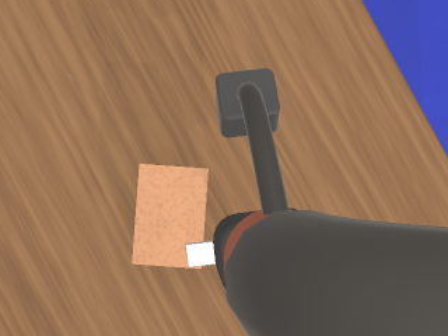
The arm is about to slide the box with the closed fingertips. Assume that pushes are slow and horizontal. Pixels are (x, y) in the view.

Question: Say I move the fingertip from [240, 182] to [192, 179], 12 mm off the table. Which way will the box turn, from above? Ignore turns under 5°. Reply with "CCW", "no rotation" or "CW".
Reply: CCW
